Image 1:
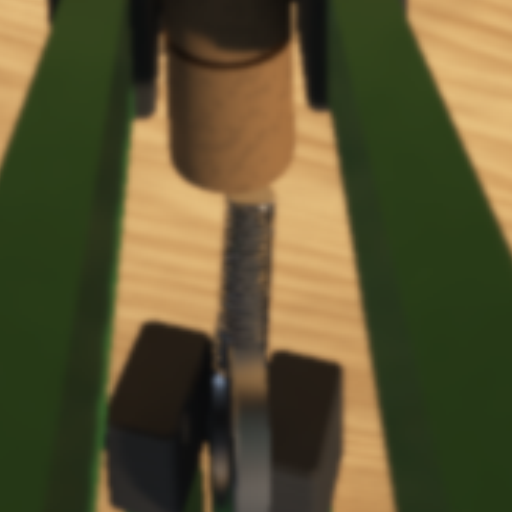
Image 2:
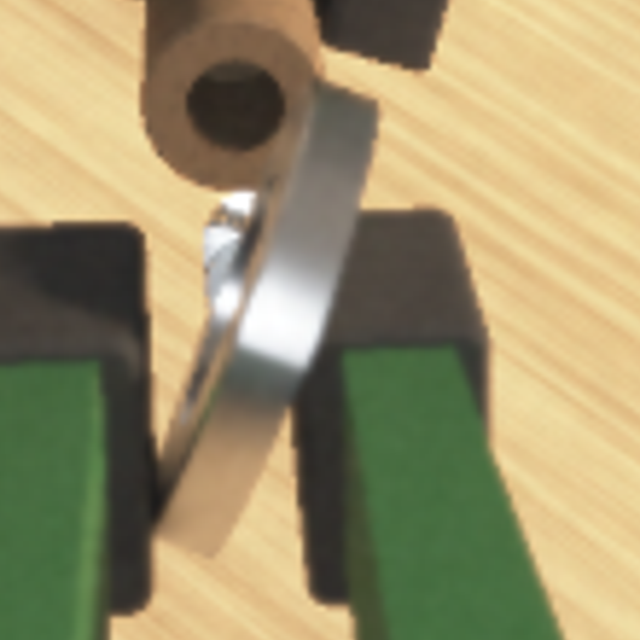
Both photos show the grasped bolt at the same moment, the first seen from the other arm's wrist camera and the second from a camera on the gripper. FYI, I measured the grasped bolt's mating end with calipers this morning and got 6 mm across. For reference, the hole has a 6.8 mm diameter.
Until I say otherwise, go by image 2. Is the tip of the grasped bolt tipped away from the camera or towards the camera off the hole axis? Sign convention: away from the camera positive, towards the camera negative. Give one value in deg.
17
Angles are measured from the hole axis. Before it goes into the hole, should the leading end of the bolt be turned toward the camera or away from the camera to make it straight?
toward
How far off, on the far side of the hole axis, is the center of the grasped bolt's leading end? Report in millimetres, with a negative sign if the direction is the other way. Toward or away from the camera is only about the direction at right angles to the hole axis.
5.3
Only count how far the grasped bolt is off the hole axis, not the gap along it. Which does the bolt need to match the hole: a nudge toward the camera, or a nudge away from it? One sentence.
It needs a nudge toward the camera.
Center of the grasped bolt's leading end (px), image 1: (251, 192)
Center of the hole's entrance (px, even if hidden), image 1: (231, 151)
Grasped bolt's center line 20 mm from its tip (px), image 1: (240, 366)
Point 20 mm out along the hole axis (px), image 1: (235, 299)
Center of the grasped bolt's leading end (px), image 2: (248, 239)
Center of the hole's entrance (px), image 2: (235, 106)
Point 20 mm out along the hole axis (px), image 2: (243, 226)
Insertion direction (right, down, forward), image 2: [-0.02, -0.26, 0.97]
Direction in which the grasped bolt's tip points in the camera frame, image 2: [-0.01, 0.03, 1.00]
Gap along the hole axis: 10.0 mm
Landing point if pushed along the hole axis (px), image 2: (244, 178)
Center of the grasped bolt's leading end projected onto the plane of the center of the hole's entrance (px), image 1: (249, 118)
